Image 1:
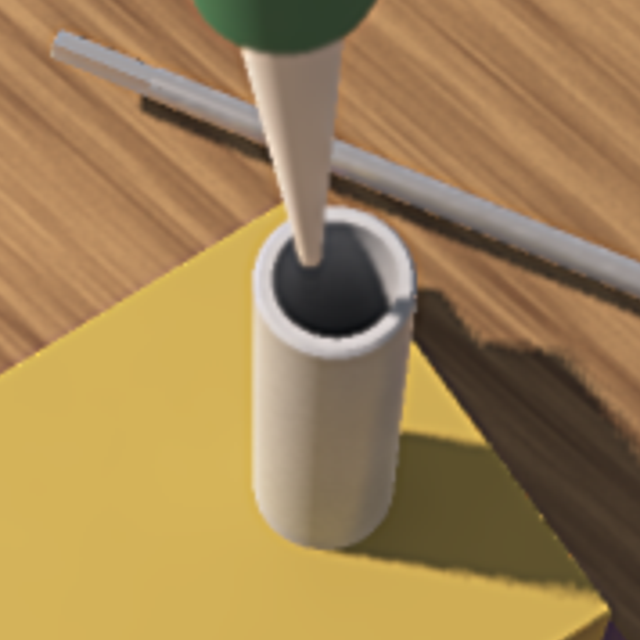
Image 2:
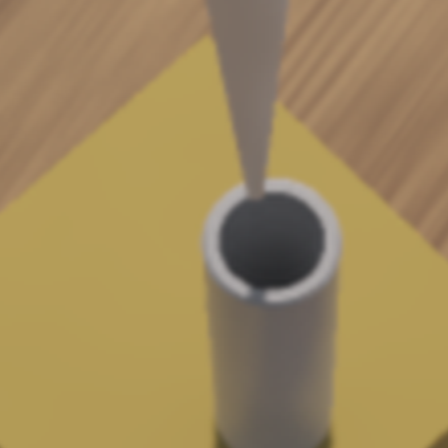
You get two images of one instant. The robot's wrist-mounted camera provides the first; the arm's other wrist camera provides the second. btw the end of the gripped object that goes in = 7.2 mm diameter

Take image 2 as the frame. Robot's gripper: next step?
Swing the gripped object's tail end 3° to the near side, pivoting on its tip. Move the gripped object 0.13 cm right and 0.17 cm to the near side. Then guide it straight in.
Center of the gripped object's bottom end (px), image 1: x=310, y=257
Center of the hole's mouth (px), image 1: x=335, y=279
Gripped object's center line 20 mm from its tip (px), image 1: x=299, y=125
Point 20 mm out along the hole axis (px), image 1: x=342, y=153
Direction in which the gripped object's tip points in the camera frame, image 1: [0.05, 0.29, 0.96]
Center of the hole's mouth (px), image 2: x=271, y=240
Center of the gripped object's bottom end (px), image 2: x=255, y=192
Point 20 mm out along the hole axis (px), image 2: x=270, y=137
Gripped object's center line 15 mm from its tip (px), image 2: x=251, y=102
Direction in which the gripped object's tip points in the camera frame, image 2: [0.02, 0.35, 0.94]
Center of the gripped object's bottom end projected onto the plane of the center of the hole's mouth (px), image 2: x=255, y=222
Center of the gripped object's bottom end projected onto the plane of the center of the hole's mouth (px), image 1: x=309, y=292

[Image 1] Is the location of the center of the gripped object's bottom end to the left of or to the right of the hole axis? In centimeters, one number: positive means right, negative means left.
-0.18
